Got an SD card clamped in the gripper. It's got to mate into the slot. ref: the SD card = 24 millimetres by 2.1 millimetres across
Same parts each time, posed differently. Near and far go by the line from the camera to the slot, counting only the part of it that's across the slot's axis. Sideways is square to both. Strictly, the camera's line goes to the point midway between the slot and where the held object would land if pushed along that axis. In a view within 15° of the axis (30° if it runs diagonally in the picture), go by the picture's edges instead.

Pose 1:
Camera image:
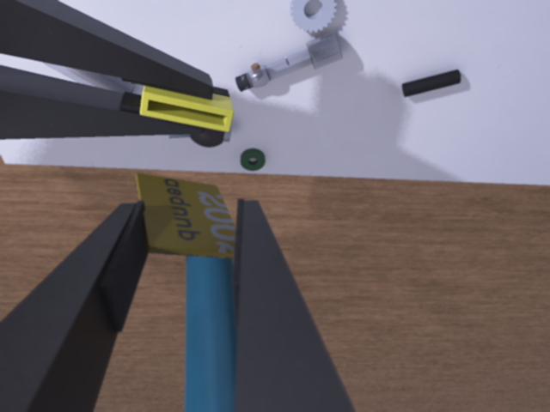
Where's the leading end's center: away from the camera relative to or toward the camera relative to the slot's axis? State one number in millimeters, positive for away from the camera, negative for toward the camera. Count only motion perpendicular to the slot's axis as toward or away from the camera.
11.6
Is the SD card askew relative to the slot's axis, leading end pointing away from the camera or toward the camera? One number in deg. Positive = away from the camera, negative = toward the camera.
-1
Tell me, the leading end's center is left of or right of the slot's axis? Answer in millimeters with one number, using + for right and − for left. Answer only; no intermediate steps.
-3.0

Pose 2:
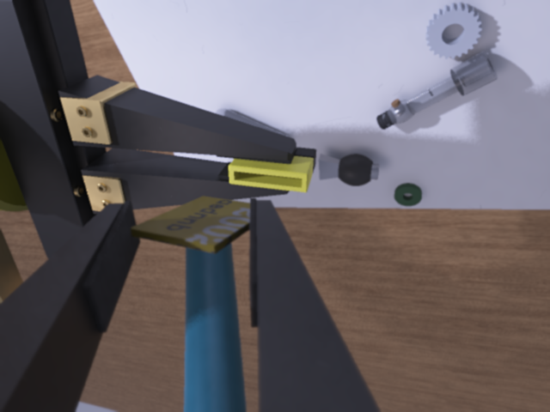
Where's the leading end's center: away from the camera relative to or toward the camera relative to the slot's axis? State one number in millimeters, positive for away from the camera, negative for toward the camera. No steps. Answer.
-4.4
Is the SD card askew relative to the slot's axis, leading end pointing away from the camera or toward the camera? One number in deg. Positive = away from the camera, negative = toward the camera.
8
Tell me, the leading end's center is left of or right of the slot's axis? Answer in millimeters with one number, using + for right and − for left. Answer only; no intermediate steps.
-4.8

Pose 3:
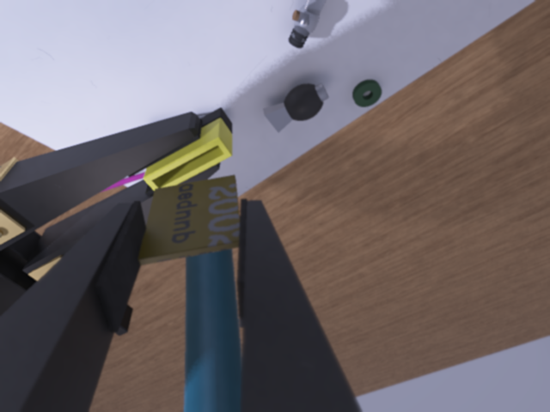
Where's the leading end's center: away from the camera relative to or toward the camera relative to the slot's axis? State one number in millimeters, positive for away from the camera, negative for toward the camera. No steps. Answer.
-1.9
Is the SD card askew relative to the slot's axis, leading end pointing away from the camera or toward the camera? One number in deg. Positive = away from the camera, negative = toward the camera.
5
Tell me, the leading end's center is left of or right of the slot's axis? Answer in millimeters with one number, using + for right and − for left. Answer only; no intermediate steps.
3.3

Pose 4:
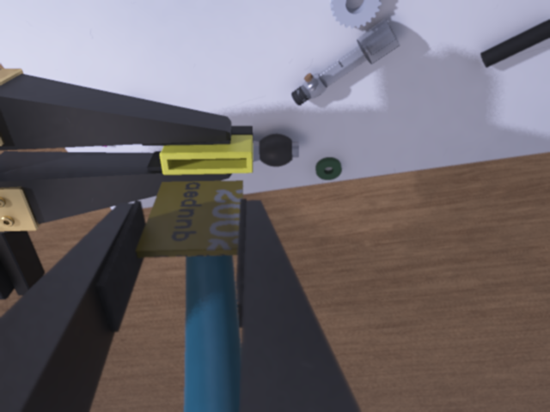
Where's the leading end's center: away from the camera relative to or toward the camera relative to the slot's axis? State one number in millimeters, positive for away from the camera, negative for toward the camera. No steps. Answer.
0.0
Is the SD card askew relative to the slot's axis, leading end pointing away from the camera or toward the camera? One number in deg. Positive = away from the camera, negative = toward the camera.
0
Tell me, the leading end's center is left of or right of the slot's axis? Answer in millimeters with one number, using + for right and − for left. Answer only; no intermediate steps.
0.0

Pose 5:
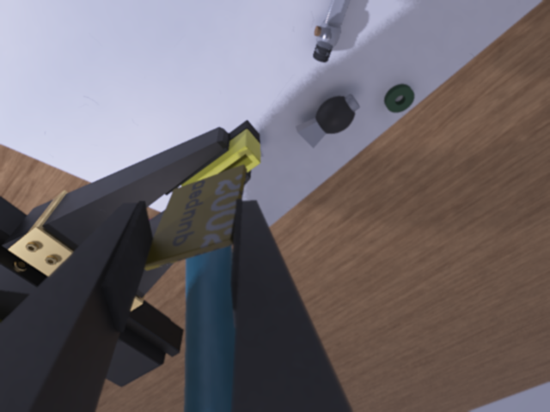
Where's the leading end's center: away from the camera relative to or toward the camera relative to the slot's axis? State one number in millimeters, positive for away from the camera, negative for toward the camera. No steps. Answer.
-6.2
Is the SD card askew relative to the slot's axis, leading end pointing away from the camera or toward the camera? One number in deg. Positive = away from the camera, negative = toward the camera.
-5
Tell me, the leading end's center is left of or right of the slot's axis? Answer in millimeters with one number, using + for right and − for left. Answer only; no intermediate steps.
-2.8

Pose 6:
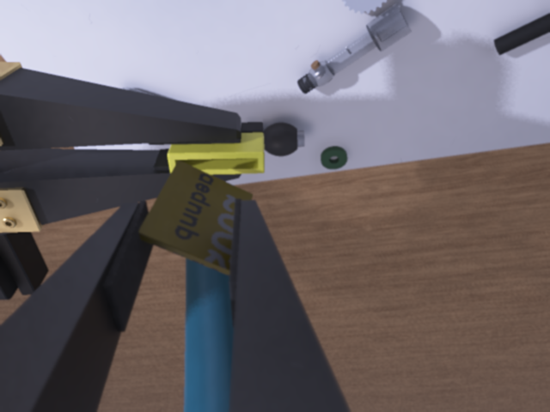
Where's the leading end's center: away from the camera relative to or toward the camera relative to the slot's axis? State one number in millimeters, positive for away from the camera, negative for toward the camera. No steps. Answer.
0.7
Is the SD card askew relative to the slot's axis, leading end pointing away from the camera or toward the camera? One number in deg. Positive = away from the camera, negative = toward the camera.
-3
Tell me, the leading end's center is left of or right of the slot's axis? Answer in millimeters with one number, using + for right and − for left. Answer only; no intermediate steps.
0.2

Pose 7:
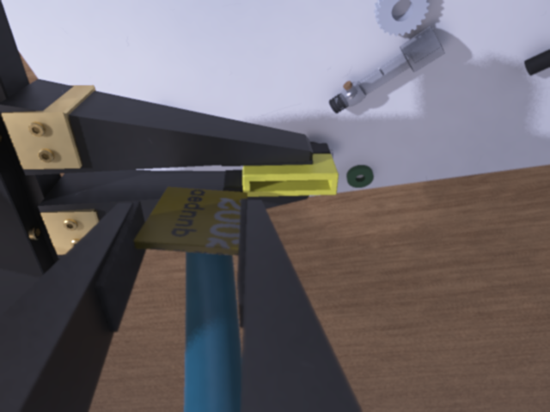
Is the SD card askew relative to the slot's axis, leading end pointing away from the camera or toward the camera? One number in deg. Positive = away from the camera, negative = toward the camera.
8
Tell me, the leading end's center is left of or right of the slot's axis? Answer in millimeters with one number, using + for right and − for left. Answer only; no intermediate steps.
-25.4

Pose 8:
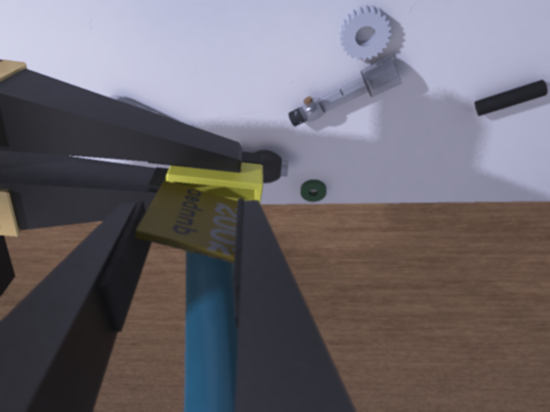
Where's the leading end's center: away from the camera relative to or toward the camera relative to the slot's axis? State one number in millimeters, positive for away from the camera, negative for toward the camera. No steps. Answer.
-0.5
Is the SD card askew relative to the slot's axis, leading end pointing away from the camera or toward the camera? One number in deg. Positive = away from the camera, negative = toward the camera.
9
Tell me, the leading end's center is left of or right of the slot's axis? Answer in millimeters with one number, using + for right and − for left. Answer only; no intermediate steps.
-3.3
